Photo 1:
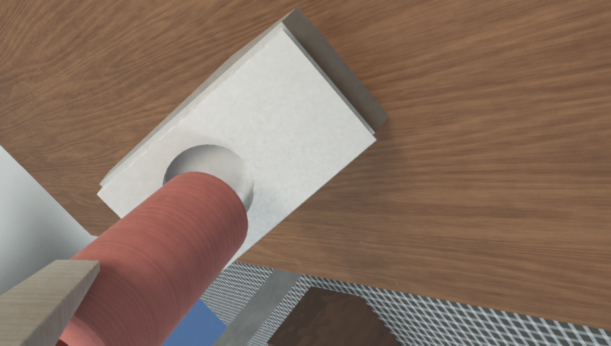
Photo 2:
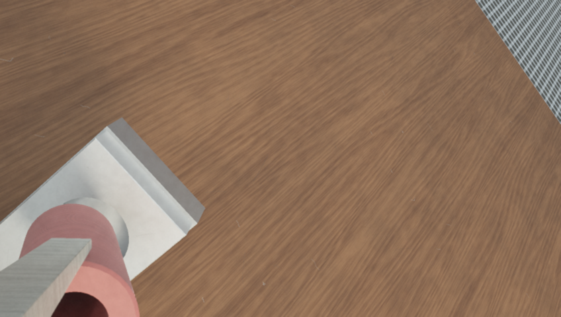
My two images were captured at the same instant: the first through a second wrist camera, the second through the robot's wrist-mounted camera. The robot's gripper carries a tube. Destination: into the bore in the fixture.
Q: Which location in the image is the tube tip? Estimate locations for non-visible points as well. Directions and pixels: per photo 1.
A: x=202, y=216

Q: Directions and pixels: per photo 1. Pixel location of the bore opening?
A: x=208, y=189

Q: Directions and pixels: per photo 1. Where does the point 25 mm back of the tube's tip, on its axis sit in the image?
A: x=170, y=248

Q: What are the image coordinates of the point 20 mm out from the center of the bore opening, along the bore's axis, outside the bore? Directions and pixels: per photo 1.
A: x=206, y=203

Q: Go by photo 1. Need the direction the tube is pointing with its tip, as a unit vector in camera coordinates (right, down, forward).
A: [0.29, -0.36, 0.89]

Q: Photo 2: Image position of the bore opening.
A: x=88, y=236

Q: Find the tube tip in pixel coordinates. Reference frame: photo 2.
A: x=71, y=247

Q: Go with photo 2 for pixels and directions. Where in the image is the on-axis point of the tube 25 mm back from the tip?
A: x=71, y=263

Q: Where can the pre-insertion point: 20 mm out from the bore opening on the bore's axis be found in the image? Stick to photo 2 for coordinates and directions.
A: x=71, y=254

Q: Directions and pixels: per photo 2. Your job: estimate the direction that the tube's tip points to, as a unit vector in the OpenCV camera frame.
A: [-0.33, -0.11, 0.94]

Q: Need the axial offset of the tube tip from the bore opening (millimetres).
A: 22

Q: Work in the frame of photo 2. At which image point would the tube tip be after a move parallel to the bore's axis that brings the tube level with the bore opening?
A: x=90, y=227

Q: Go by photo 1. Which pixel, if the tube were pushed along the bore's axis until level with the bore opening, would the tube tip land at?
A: x=205, y=199

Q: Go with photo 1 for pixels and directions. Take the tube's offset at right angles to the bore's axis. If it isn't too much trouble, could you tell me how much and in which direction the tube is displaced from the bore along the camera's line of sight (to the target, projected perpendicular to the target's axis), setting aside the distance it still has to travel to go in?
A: 4 mm away from the camera

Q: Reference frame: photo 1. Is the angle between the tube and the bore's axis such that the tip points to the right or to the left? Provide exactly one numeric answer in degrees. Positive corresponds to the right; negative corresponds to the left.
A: 19.6

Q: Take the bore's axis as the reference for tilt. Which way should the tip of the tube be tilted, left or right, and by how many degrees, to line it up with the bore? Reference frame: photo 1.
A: Left, 19.6 degrees

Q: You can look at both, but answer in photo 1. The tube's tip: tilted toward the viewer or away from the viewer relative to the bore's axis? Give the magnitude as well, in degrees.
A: 12.4 degrees toward

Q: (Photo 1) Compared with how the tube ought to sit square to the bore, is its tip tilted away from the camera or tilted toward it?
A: Toward it
